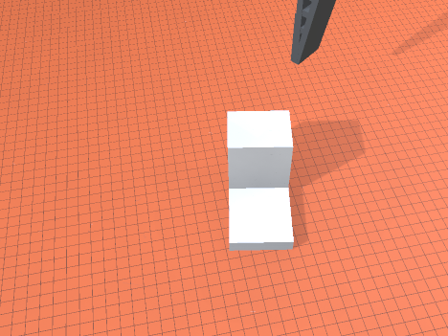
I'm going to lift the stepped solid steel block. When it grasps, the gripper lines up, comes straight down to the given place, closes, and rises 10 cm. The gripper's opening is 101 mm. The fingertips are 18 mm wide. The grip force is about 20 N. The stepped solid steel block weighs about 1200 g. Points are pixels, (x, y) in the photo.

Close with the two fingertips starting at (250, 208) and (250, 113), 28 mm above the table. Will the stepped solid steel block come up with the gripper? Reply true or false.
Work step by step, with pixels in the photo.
Way in: clear.
The fingers overlap it by 35 mm from their tips.
Width at the pads: 38 mm
Once gripped, the pads press on it head-on.
Weight: about 1200 g
Center of mass: (258, 167), 11 mm horizontally from the middle of where it's gripped
The pads can hold that.
Answer: true
